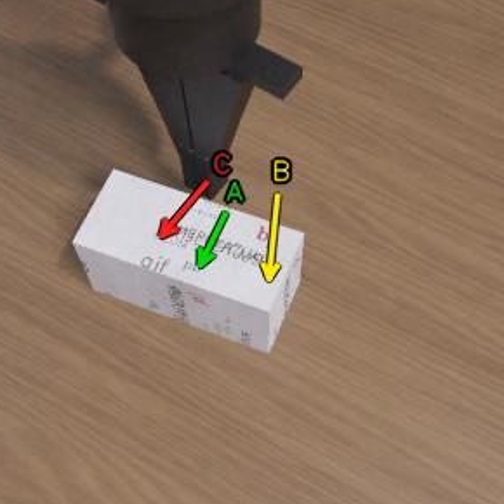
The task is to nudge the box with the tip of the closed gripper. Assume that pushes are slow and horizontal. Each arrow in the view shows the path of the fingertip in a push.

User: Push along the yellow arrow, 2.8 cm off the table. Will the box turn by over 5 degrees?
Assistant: Yes.
